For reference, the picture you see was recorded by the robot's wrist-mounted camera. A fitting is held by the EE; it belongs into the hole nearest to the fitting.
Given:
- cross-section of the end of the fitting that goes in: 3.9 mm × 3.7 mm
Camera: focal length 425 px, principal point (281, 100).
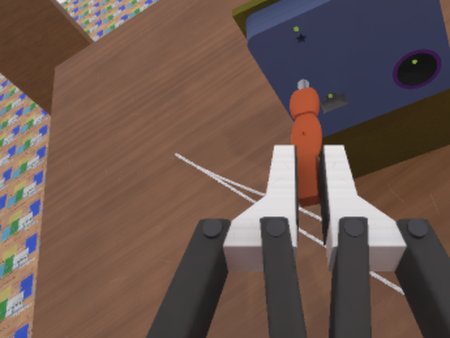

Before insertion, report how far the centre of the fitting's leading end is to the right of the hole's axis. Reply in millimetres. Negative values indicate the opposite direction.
-3
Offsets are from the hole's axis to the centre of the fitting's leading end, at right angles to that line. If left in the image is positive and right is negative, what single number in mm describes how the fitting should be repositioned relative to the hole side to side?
-3 mm
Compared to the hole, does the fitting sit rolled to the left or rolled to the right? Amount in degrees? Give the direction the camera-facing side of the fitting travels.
Hard to tell from this view: probably between 7.0° left and 31.0° right. I'd look again from closer, or from another side.
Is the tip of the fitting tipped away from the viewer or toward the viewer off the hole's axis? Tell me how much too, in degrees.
Toward, 3.4°
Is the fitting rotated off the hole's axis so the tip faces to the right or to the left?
Right
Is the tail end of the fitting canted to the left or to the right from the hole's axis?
Left
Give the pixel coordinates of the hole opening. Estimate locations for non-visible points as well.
(301, 38)
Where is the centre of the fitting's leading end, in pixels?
(303, 80)
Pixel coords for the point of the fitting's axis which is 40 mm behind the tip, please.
(308, 172)
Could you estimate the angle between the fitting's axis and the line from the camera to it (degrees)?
43.0°
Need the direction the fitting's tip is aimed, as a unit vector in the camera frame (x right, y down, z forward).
[0.00, -0.71, 0.70]
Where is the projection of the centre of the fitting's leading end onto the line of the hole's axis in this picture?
(311, 78)
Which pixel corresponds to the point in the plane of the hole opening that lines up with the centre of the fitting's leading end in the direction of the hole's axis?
(294, 40)
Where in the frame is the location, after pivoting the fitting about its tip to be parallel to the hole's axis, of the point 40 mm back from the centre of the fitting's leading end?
(322, 164)
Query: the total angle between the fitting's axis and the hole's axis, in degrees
7.7°
